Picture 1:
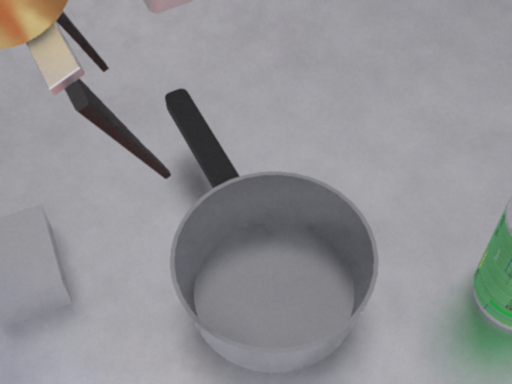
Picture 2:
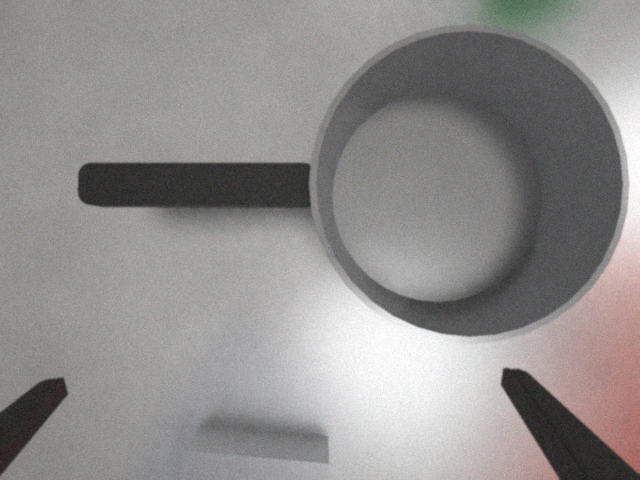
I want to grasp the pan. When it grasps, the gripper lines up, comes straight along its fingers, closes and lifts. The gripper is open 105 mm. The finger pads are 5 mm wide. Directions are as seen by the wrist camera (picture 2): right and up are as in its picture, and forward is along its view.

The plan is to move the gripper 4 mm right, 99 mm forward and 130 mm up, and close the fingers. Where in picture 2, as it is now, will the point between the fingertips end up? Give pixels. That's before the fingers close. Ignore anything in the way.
(310, 39)

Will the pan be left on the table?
Yes

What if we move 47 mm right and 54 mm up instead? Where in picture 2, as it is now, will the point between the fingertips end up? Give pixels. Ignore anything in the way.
(477, 157)

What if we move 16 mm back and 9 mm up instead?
(276, 362)

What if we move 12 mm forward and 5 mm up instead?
(287, 345)

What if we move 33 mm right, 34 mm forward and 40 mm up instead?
(395, 220)

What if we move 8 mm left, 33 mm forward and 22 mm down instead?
(267, 414)

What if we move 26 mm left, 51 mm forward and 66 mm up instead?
(223, 152)

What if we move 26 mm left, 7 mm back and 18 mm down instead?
(163, 471)

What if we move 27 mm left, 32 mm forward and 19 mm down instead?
(207, 406)
